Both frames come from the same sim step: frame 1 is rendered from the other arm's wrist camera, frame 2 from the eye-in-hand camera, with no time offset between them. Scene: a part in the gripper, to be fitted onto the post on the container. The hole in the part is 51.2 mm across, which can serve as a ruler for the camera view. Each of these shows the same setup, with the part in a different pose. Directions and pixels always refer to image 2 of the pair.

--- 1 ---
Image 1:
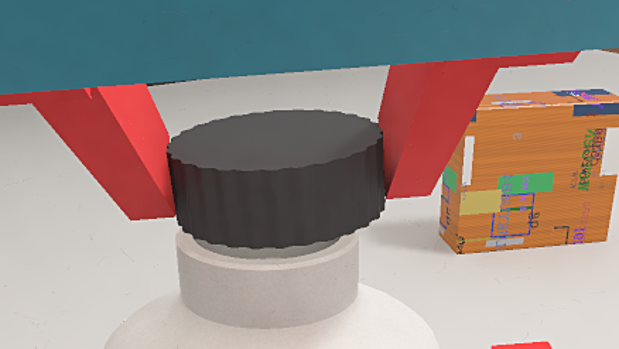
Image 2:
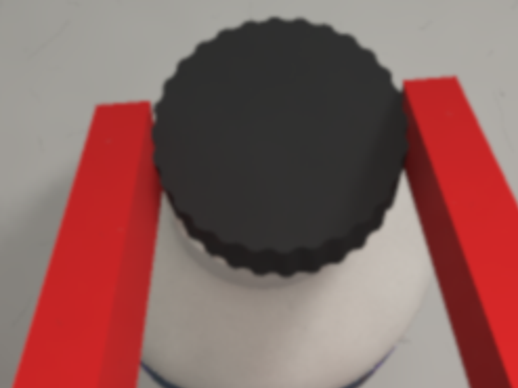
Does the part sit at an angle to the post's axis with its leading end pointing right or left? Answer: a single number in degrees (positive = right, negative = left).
4

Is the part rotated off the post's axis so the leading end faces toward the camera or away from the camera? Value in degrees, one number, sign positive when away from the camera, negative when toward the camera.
1

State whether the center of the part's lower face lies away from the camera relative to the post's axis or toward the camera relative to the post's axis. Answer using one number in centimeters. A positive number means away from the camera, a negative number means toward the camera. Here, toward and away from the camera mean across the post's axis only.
0.0

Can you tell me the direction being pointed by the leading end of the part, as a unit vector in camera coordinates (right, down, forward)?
[0.03, 0.44, 0.90]

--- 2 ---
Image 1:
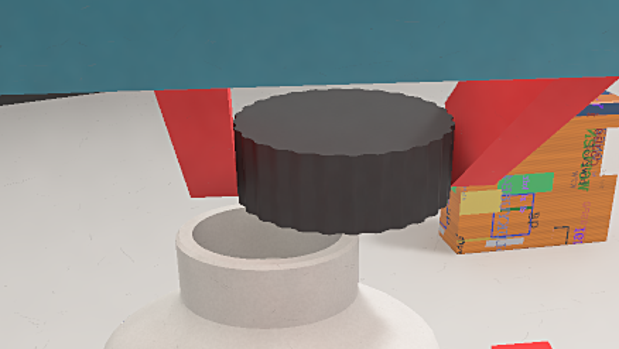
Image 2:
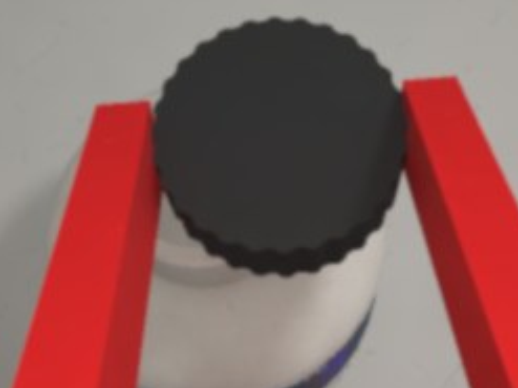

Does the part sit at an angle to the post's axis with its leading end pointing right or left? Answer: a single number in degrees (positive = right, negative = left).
1

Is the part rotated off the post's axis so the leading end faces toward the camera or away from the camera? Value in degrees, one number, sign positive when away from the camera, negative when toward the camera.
3

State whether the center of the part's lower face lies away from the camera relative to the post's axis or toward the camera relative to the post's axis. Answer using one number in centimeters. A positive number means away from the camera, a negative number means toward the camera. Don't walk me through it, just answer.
-0.7

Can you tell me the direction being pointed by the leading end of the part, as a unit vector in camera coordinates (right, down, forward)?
[0.03, 0.44, 0.90]

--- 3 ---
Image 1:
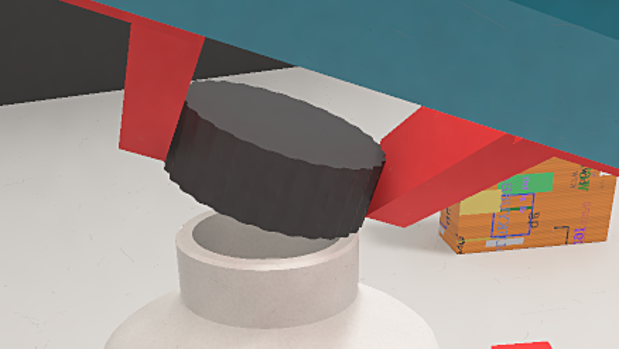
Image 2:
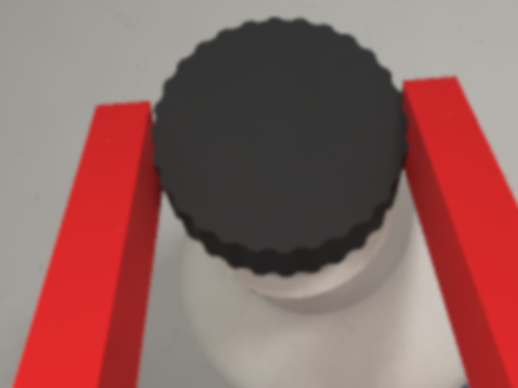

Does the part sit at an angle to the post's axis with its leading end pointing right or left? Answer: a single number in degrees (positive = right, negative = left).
-18

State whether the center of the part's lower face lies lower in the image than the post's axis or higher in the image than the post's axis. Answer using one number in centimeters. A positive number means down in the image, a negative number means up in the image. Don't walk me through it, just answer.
-0.5

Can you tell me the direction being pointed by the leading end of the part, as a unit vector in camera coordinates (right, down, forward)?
[0.03, 0.44, 0.90]

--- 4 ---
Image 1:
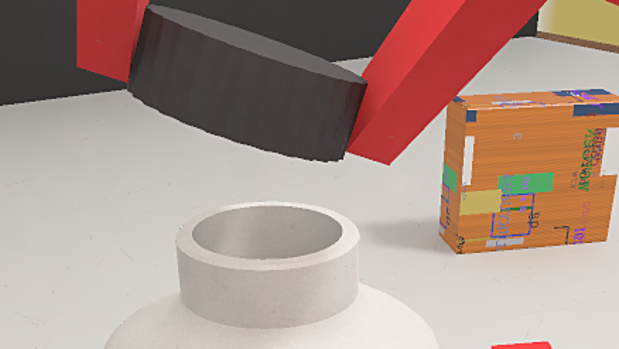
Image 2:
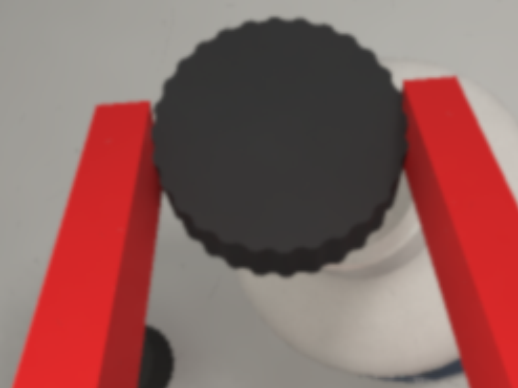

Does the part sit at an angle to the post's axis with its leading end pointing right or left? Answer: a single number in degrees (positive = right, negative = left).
-18

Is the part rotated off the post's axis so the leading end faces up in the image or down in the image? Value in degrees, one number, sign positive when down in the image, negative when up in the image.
6

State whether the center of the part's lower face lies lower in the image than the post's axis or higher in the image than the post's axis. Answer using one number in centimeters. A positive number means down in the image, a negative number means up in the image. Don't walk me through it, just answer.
0.4

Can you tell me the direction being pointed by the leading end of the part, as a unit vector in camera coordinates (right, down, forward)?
[0.03, 0.44, 0.90]

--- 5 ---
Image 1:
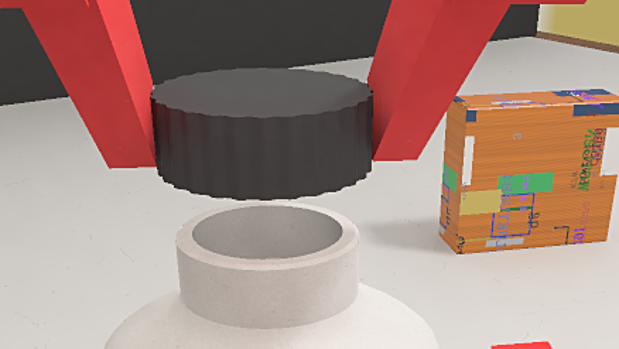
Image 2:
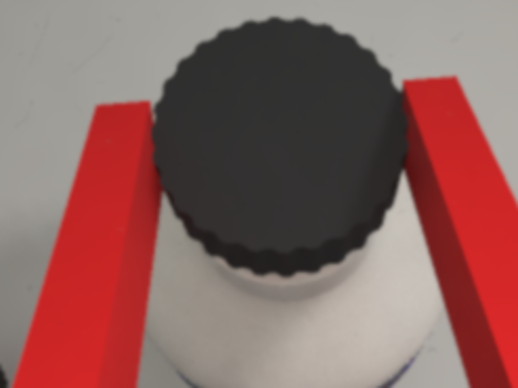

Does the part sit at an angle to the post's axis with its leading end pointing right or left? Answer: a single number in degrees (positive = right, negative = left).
0

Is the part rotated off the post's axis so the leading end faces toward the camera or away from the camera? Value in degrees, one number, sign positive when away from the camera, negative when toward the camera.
0

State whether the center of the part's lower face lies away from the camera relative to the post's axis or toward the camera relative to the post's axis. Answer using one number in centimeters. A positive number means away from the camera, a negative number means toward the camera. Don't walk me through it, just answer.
0.0

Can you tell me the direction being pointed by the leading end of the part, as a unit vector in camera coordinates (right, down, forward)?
[0.03, 0.44, 0.90]

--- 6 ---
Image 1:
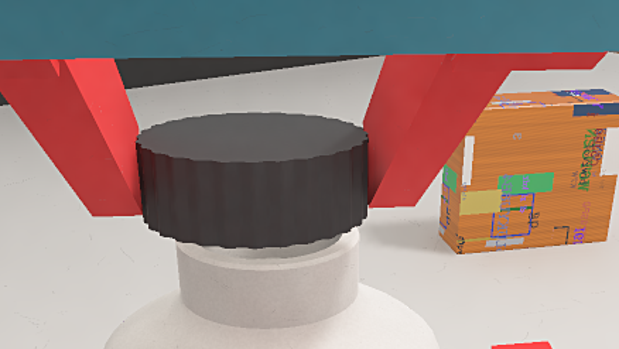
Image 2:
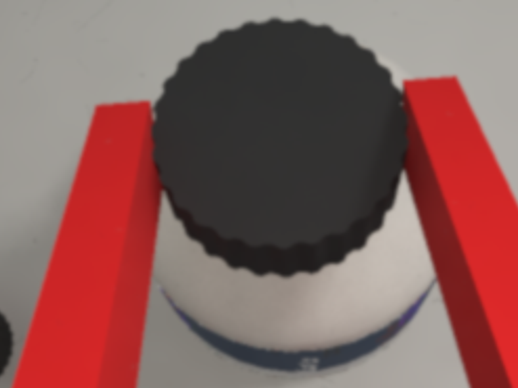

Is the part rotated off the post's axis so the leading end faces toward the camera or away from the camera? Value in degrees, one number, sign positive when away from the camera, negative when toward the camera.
-3

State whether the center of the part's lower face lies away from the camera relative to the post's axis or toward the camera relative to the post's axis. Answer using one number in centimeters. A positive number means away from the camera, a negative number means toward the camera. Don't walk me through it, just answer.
-1.5

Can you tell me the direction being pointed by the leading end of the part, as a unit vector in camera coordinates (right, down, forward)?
[0.03, 0.48, 0.87]
